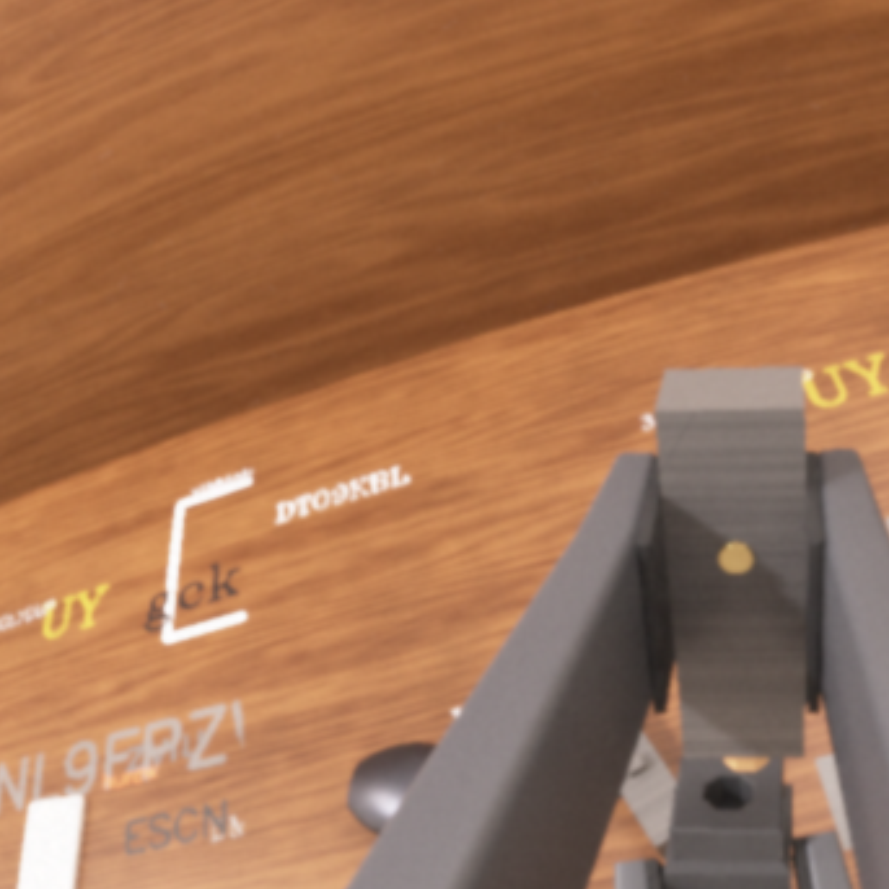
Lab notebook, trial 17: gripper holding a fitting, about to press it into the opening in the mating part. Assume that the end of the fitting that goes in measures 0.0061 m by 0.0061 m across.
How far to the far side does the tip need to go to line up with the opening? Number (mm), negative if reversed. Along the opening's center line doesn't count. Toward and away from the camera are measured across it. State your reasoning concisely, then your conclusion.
Tip at (746, 757), opening at (729, 791)
Gap along the axis ≈ 7.6 mm
Pushed straight in, it lands at (747, 794)
Its miss has a component of 3.7 px to the near side
Scale that way ≈ 4.79 px/mm
Offset = 3.7 / 4.79 = 0.8 mm
Answer: 0.8
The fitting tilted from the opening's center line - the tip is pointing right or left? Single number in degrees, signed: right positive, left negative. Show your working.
Tip at (746, 757)
50 mm back along its center line: (734, 438)
If it were straight, that would be at (734, 438)
The difference has a component of 0.0 px left
At about 8.67 px/mm, that's 0.0 / 8.67 = 0.0 mm
Its back end leans asin(0.0 / 50) = 0° that way
Answer: 0
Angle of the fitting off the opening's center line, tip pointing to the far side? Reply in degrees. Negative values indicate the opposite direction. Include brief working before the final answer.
If it were straight, the fitting would be seen about 46° from end-on
It's seen about 46° from end-on
Its back end leans 46 - 46 = 0°
Answer: 0
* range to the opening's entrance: 15.2 cm
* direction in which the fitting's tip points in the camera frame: [0.07, 0.86, 0.51]
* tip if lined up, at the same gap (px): (727, 754)
